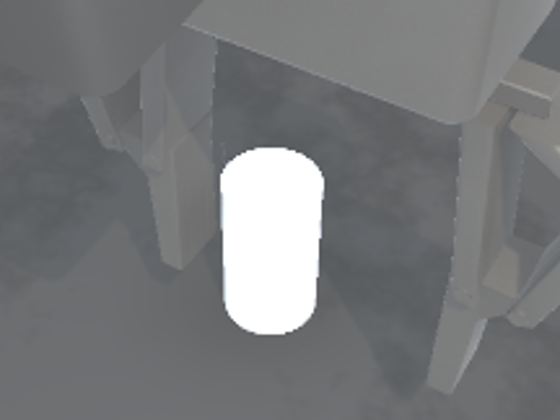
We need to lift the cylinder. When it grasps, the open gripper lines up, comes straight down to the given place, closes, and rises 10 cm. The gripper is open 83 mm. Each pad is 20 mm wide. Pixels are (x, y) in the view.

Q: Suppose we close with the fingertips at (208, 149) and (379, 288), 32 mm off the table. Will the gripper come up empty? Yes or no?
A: No
